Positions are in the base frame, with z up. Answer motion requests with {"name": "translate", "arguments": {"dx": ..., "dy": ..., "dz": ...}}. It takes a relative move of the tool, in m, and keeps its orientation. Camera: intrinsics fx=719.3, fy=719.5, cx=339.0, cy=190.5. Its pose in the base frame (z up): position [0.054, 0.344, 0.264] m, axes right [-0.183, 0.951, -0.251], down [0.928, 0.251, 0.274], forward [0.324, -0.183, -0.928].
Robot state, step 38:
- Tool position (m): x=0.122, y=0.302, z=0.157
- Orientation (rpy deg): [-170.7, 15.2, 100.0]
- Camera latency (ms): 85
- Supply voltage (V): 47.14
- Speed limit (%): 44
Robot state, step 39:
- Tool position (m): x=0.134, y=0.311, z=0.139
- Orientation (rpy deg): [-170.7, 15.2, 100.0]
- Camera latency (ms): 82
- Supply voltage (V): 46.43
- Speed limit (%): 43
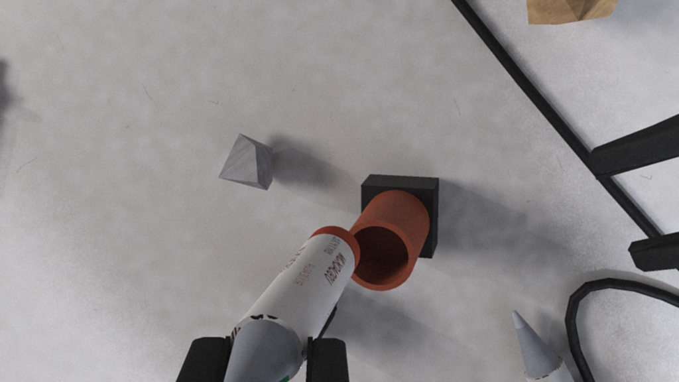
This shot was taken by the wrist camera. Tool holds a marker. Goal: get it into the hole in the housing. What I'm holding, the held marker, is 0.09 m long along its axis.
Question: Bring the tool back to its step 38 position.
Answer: {"name": "translate", "arguments": {"dx": -0.012, "dy": -0.009, "dz": 0.018}}
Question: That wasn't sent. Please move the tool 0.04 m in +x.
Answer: {"name": "translate", "arguments": {"dx": 0.040, "dy": 0.000, "dz": 0.000}}
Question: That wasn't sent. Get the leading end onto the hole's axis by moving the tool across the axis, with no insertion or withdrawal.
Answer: {"name": "translate", "arguments": {"dx": 0.009, "dy": 0.009, "dz": 0.000}}
